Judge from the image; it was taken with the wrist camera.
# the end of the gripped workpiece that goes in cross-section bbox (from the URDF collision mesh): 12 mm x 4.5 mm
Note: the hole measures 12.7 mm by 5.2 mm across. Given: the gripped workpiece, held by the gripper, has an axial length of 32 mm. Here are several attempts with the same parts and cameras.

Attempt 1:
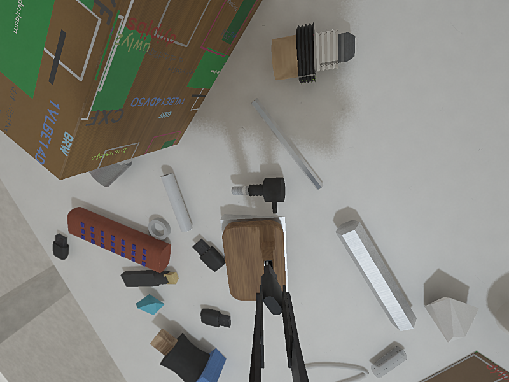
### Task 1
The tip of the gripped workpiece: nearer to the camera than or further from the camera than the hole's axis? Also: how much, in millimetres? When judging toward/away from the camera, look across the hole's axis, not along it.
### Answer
0.7 mm further

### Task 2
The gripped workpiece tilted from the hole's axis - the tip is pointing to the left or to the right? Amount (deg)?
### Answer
3 degrees left

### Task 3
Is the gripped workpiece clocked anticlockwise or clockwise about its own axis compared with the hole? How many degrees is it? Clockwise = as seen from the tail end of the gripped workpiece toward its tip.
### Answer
26 degrees anticlockwise

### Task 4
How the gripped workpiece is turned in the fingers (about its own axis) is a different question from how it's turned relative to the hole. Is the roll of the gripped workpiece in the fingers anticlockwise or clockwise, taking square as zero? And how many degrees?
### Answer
29 degrees anticlockwise

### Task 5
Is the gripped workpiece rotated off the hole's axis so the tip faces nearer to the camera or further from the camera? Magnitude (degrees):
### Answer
1 degree nearer

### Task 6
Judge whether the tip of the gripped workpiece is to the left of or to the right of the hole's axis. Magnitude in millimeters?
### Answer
1.3 mm right

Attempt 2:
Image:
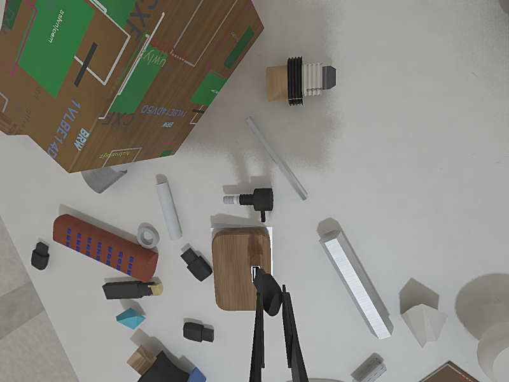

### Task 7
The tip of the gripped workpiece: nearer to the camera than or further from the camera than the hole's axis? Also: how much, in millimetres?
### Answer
4.7 mm nearer

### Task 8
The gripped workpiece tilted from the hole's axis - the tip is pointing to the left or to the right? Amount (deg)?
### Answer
20 degrees left

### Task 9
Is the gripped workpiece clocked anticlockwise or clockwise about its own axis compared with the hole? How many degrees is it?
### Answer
19 degrees clockwise

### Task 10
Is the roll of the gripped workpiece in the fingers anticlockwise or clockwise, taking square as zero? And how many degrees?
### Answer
20 degrees clockwise

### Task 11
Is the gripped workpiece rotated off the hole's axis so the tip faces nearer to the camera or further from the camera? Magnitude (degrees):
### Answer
1 degree nearer

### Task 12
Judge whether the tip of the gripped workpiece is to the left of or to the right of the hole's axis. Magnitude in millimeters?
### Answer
1.6 mm right

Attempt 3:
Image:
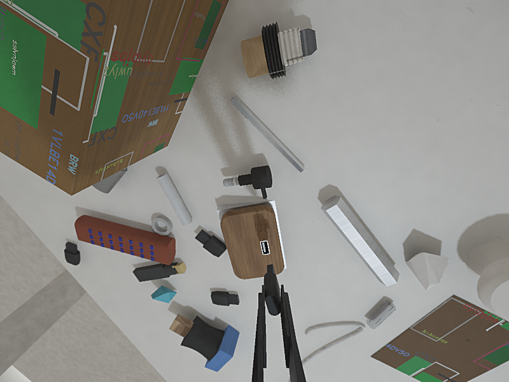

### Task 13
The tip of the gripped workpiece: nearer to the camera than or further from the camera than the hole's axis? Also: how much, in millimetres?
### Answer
1.2 mm further

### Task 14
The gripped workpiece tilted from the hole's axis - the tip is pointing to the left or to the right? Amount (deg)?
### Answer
2 degrees right

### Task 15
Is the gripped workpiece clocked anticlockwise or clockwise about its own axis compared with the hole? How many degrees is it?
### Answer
3 degrees anticlockwise

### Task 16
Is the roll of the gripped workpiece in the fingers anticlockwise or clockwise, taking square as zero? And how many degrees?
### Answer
13 degrees anticlockwise

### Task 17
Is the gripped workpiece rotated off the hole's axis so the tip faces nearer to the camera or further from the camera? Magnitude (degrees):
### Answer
3 degrees further

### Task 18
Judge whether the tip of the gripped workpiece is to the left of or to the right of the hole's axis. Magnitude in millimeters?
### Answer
3.7 mm right

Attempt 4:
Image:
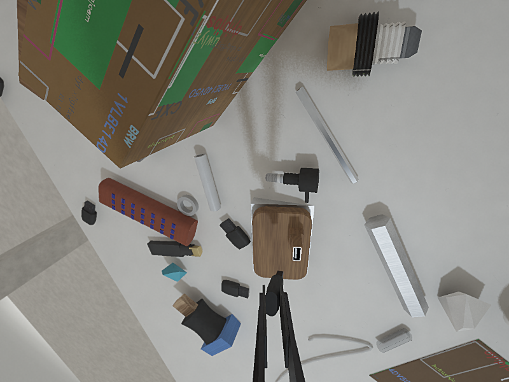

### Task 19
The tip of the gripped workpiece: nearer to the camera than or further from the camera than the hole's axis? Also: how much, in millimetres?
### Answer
6.9 mm further

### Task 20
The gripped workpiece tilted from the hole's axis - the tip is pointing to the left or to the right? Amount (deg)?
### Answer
8 degrees right

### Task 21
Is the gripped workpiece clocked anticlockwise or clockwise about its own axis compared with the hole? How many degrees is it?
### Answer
1 degree anticlockwise

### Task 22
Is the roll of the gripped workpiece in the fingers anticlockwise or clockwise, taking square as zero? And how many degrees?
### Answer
3 degrees clockwise

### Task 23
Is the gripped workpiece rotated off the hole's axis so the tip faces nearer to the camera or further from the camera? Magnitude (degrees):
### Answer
19 degrees further

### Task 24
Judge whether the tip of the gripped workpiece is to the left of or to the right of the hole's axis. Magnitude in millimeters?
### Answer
13.1 mm left

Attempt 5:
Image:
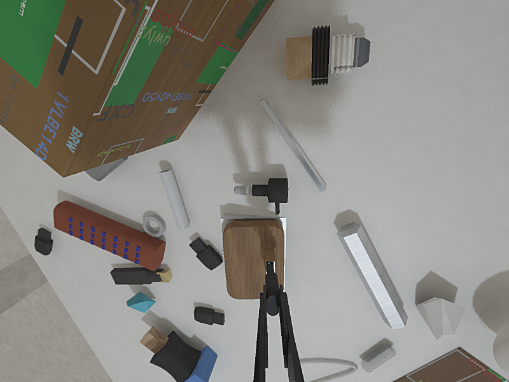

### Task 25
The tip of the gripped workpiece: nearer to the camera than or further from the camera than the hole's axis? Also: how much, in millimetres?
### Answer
0.0 mm

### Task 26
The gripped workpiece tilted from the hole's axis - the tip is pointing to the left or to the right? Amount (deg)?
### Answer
0 degrees

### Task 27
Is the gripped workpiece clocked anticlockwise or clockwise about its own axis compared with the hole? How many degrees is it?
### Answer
0 degrees

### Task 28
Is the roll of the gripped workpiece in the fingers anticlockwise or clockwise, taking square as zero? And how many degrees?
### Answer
0 degrees

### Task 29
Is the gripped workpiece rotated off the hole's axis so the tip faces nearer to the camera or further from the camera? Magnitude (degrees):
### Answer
0 degrees

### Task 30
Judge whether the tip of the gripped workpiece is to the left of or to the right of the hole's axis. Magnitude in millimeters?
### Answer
0.0 mm
